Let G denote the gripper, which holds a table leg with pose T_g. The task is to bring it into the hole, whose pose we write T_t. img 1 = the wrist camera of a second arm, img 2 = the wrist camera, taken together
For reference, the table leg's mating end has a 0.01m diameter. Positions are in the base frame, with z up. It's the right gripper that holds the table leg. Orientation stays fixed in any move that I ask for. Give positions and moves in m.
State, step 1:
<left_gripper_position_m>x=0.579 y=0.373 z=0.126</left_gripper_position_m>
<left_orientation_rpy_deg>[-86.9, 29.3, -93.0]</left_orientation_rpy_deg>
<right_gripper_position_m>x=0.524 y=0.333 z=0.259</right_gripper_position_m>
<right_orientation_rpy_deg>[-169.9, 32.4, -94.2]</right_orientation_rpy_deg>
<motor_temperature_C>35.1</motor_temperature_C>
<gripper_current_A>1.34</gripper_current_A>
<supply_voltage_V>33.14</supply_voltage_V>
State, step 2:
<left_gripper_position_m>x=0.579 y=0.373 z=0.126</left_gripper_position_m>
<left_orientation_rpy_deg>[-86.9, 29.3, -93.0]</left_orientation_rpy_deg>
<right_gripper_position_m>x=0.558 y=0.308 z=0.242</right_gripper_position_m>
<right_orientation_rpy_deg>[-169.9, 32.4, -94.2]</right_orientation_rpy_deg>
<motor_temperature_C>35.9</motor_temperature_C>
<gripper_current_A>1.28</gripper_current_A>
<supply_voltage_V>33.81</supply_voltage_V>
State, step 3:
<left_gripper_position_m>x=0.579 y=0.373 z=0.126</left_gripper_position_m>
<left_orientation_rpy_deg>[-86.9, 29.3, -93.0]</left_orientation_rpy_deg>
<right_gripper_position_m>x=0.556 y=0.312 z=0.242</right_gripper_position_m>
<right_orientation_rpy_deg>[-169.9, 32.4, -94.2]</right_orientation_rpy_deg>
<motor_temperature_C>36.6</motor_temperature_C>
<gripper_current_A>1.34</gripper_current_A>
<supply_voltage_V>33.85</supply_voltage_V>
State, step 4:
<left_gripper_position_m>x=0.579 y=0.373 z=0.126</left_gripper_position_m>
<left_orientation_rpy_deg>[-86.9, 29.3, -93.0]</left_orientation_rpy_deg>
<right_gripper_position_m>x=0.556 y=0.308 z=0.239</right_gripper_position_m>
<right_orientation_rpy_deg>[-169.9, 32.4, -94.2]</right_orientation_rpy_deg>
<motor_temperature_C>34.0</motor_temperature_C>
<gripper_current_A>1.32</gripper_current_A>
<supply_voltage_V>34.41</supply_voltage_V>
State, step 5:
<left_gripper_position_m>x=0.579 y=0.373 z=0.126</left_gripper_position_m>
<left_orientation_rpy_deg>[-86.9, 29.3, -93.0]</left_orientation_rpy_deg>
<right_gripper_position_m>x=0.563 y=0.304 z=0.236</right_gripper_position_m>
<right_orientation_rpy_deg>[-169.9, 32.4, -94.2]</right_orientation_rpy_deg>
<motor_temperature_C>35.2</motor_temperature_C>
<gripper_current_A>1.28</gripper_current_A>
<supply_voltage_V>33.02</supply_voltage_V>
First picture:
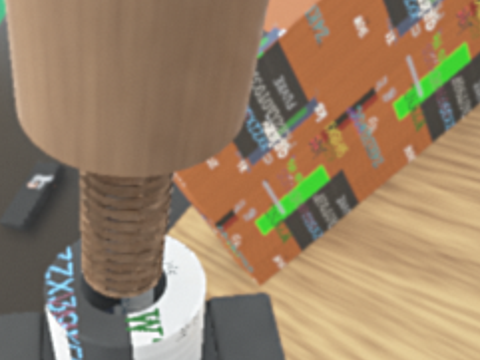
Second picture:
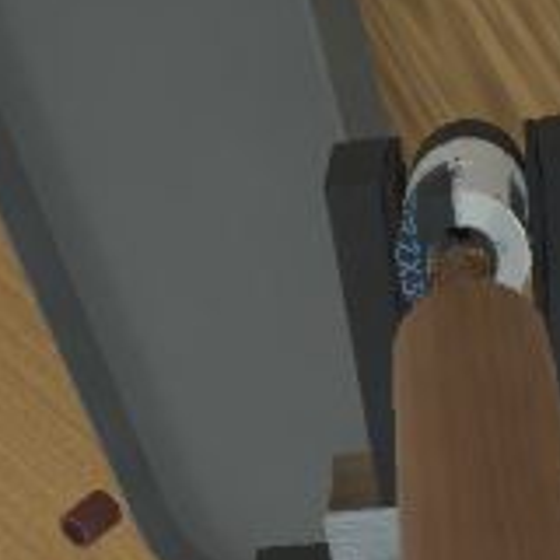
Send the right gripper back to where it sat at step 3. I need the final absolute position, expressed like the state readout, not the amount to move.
x=0.556 y=0.312 z=0.242
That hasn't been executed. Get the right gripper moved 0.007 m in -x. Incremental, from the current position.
x=-0.007 y=0.000 z=0.000
